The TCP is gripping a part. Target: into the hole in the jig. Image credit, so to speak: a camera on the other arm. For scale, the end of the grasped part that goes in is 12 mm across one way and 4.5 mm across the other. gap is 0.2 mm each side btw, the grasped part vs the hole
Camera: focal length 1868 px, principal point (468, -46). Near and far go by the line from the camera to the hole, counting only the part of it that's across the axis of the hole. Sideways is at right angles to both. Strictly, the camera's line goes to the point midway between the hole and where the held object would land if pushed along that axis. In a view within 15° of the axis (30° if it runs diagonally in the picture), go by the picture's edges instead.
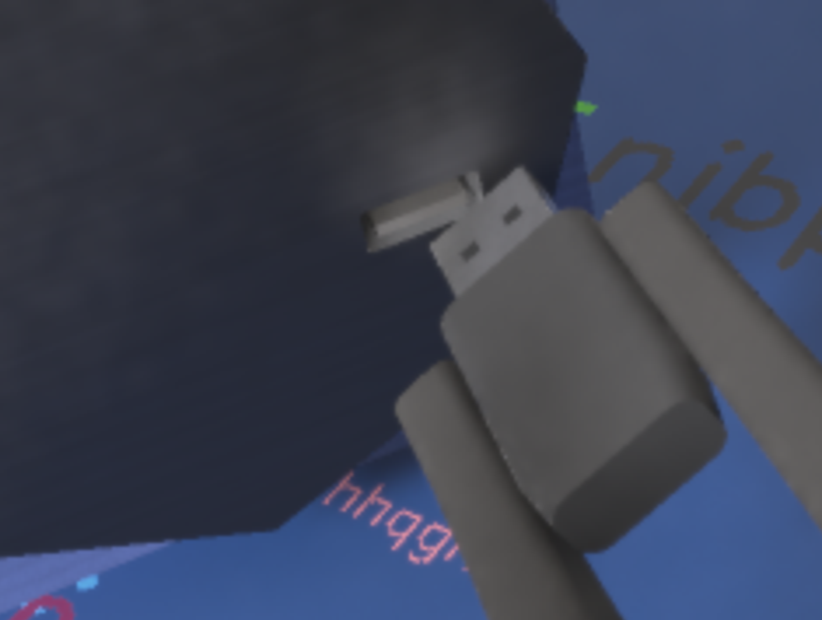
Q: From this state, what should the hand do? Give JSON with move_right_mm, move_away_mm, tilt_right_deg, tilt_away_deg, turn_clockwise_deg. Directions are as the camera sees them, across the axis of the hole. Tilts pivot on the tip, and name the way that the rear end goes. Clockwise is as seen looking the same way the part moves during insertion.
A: {"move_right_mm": -5.0, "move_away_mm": -3.6, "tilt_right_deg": 2, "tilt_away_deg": 5, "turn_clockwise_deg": 27}
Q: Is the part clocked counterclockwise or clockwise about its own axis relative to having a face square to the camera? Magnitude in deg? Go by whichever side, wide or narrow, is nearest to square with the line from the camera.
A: counterclockwise, 12°
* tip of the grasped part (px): (487, 218)
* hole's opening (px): (423, 211)
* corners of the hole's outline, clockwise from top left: (359, 214), (477, 169), (485, 208), (369, 253)
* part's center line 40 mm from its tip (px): (633, 466)
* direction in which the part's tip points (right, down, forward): [-0.28, -0.37, 0.89]
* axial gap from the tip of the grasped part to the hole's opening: 2 mm
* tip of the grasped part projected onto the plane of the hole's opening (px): (480, 207)
